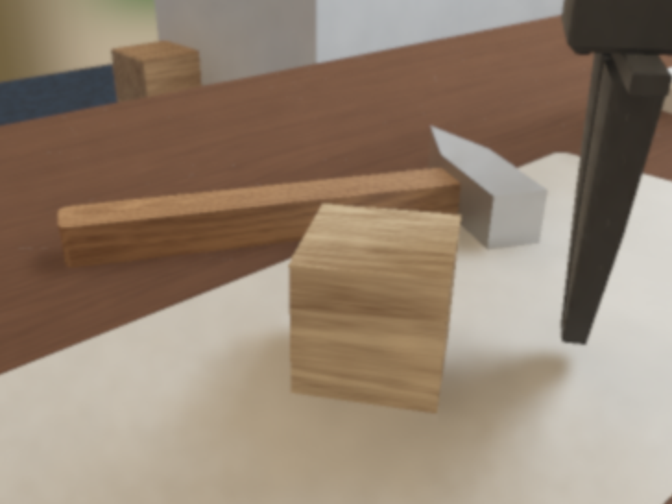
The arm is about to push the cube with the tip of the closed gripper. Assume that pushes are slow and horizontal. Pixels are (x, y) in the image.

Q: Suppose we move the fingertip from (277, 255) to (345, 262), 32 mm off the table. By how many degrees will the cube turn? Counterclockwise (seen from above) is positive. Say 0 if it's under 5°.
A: -11
